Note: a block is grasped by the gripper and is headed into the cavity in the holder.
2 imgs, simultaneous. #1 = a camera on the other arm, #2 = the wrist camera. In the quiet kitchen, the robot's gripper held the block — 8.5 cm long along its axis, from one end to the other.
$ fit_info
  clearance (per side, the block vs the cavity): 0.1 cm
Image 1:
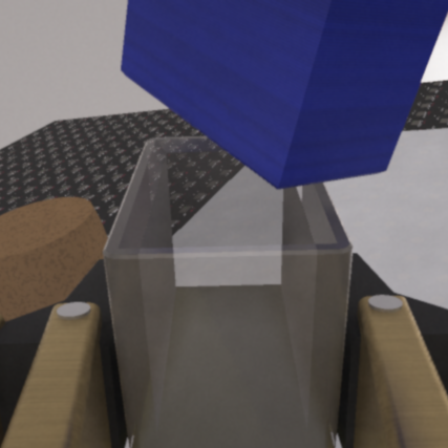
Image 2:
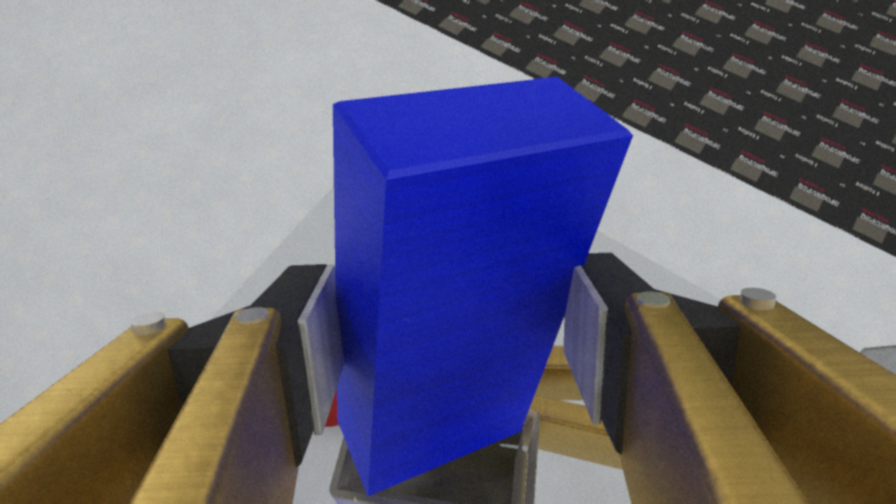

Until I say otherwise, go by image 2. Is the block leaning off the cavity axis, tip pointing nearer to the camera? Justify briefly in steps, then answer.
If it were straight, the block would be seen about 20° from end-on
It's seen about 32° from end-on
Its tail end leans 32 - 20 = 12° further from the camera, so its tip points nearer to the camera
Answer: yes
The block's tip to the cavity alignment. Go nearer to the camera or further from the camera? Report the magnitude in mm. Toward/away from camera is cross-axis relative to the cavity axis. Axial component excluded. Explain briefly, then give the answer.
Image 2: tip at (430, 428), cavity at (438, 451)
Image 1: tip at (242, 121), cavity at (225, 179)
Let g be the gap along the axis, d the offset away from image 2's camera, and s the offset to the right in image 2
s ≈ -1.4 mm
In image 2 it looks 5.5 mm out along the axis: 0.3 g + 0.95 d + 0.01 s = 5.5
In image 1 it looks 8.6 mm out along the axis: 0.94 g + 0.09 d - 0.32 s = 8.6
Solving: g = 8.4 mm, d = 3.2 mm
Answer: 3.2 mm nearer
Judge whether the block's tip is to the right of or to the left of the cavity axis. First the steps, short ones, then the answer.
Tip at (430, 428), cavity at (438, 451)
Gap along the axis ≈ 8.3 mm
Pushed straight in, it lands at (431, 439)
Its miss has a component of 5.5 px to the left
Scale that way ≈ 3.89 px/mm
Offset = 5.5 / 3.89 = 1.4 mm
Answer: left
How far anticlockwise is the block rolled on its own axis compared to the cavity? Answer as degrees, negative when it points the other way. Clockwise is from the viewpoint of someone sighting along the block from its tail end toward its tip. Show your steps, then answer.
Across its tip, its midline runs from (355, 457) to (496, 401)
Matched to the cavity, that would run from (353, 412) to (507, 444)
So it's rolled about 36° anticlockwise
Answer: 36
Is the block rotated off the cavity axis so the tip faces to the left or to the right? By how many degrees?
9° left
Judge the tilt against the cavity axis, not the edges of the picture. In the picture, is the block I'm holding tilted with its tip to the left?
Yes
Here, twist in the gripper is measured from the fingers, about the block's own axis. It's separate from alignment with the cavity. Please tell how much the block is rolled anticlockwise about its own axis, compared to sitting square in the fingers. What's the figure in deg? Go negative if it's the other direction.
26
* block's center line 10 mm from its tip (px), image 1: (257, 54)
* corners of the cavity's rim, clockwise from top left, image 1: (165, 142), (284, 139), (318, 236), (136, 241)
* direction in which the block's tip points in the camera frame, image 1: [-0.20, 0.81, 0.55]
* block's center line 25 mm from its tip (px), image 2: (441, 366)
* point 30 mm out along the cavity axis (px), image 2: (434, 406)
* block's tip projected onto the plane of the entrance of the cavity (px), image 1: (242, 174)
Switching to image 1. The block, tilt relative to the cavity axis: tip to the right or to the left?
left
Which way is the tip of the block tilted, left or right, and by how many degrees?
Left, 13 degrees
